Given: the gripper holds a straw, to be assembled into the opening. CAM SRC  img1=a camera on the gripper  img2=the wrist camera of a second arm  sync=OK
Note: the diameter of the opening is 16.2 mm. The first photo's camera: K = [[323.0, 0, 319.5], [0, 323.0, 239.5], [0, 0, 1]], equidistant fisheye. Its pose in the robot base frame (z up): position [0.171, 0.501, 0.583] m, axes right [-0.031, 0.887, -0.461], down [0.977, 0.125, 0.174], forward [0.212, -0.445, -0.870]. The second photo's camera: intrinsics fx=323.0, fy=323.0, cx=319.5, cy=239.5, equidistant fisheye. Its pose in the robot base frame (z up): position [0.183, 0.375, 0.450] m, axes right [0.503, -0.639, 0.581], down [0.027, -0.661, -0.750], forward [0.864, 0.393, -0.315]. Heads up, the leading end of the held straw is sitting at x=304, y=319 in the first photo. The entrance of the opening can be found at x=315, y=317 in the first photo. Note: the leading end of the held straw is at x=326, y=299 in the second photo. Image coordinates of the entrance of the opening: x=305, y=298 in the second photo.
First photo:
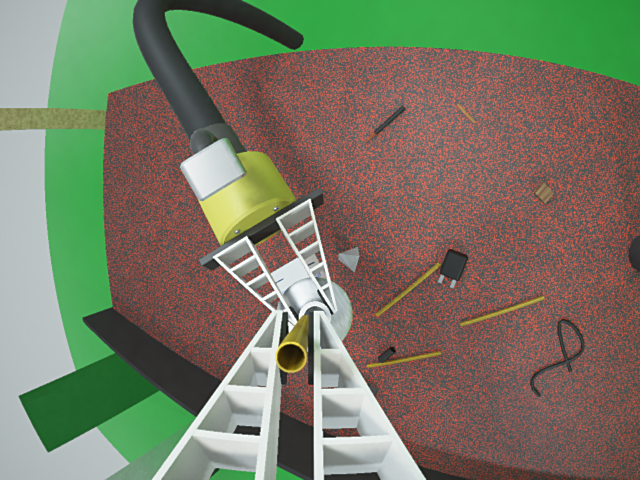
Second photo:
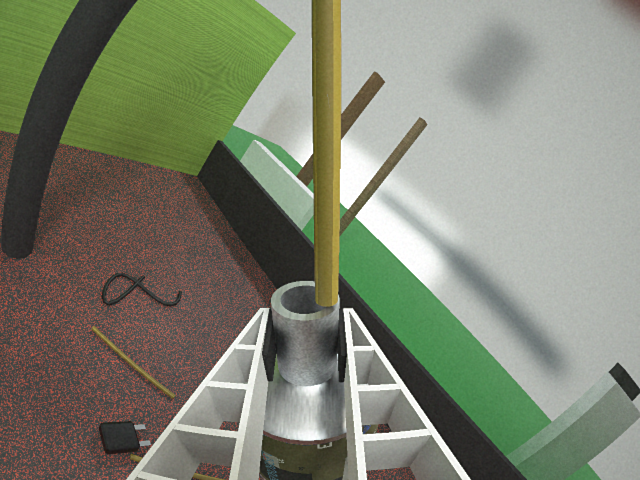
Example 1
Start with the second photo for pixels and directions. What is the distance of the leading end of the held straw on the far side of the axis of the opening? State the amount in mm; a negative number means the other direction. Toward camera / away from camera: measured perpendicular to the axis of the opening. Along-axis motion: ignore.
-2.3
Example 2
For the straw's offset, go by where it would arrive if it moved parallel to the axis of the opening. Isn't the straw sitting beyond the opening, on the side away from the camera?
No
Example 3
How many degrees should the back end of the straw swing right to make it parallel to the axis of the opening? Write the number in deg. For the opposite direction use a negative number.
0
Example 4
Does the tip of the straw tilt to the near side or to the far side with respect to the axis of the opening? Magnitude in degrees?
0°
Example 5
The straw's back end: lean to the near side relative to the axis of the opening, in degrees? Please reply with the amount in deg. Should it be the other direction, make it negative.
0
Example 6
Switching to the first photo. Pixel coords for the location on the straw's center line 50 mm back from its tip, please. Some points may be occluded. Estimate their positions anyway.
x=303, y=325
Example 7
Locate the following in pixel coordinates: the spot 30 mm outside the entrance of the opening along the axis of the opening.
x=315, y=320
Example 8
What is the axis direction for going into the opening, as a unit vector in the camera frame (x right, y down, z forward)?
[-0.02, 0.18, 0.98]
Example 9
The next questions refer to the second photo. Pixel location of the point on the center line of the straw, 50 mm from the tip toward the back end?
x=326, y=137
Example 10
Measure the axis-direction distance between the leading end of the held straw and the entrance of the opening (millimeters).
1.2 mm
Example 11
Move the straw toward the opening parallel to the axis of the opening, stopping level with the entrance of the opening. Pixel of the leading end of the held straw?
x=326, y=302
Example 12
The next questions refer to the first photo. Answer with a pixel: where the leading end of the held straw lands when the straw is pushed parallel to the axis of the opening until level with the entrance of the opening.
x=305, y=319
